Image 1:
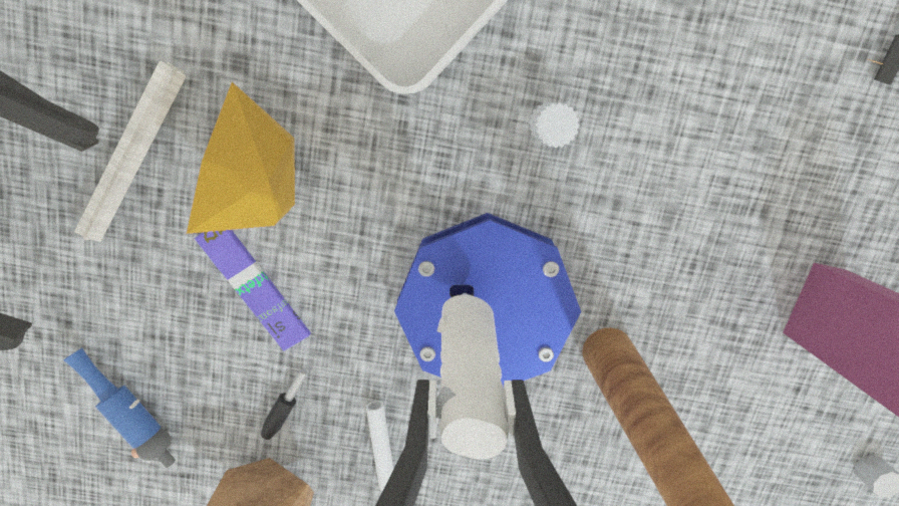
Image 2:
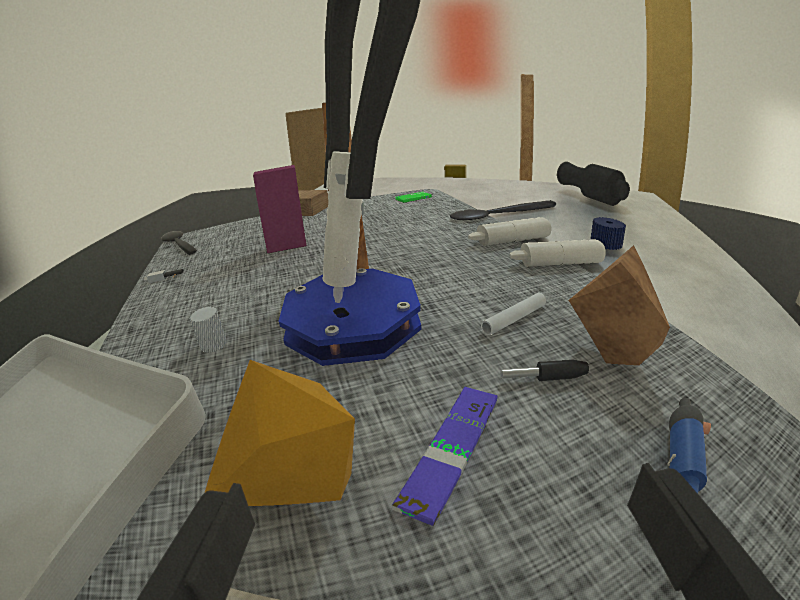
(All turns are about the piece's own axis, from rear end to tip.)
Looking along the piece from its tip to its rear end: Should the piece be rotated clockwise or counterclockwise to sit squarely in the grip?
Clockwise

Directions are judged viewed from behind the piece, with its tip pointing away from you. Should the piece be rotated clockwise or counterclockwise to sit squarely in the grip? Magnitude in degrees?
Counterclockwise, 22°
